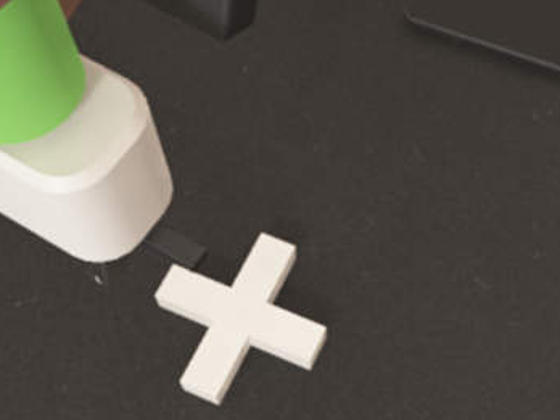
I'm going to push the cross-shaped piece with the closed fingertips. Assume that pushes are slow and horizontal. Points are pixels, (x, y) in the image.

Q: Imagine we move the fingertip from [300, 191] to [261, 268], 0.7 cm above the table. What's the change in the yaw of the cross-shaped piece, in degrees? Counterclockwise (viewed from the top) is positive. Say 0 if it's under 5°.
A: 0
